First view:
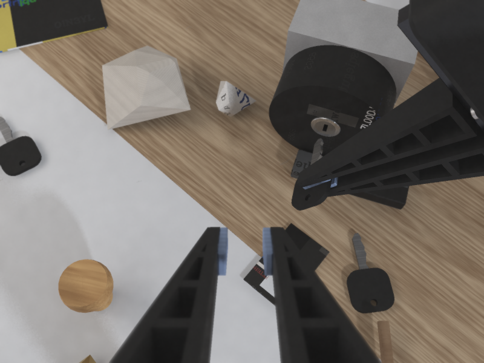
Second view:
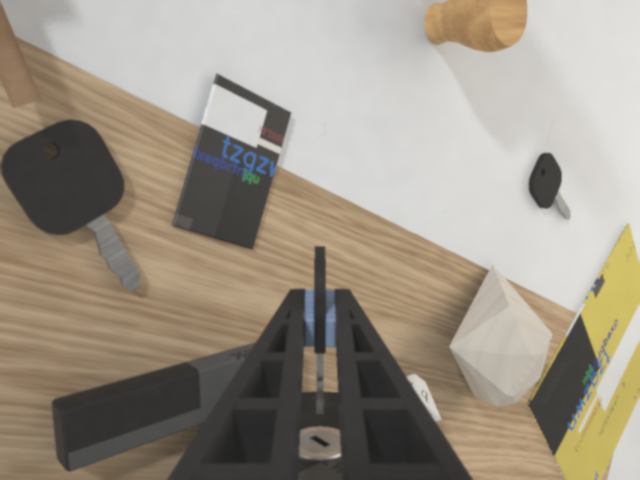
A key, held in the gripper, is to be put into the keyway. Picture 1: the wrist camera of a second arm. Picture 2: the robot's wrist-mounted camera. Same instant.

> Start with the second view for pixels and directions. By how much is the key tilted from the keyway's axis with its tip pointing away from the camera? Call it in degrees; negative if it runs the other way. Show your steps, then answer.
If it were straight, the key would be seen about 64° from end-on
It's seen about 55° from end-on
Its tail end leans 64 - 55 = 9° nearer to the camera, so its tip points further from the camera
So: 9
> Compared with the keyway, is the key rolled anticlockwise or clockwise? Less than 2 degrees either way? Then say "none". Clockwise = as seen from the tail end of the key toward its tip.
clockwise
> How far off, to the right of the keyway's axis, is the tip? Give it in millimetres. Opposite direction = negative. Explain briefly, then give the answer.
Tip at [319, 412], keyway at [319, 441]
Gap along the axis ≈ 8.4 mm
Pushed straight in, it lands at [320, 439]
Its miss has a component of 0.3 px to the right
Scale that way ≈ 3.54 px/mm
Offset = 0.3 / 3.54 = 0.1 mm
So: 0.1
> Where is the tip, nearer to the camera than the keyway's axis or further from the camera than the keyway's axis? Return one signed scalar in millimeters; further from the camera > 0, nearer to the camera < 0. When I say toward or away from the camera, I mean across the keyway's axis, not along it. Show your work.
The second view: tip at [319, 412], keyway at [319, 441]
The first view: tip at [320, 139], keyway at [325, 127]
Let g be the gap along the axis, d the offset away from the second view's camera, and s the offset to the right in the second view
s ≈ 0.1 mm
In the second view it looks 7.8 mm out along the axis: 0.88 g + 0.48 d = 7.8
In the first view it looks -0.6 mm across the axis (right is positive): -0.64 d - 0.77 s = -0.6
Solving: g = 8.4 mm, d = 0.8 mm
So: 0.8
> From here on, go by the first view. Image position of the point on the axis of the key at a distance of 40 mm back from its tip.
[310, 195]
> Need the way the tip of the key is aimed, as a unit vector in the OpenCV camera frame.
[0.22, -0.81, 0.55]
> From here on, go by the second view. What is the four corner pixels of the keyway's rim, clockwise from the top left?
[308, 438], [315, 435], [331, 444], [324, 447]
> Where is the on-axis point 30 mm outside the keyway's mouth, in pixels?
[319, 339]
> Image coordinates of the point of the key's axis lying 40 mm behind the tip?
[319, 280]
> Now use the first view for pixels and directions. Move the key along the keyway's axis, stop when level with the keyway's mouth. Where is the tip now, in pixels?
[324, 128]
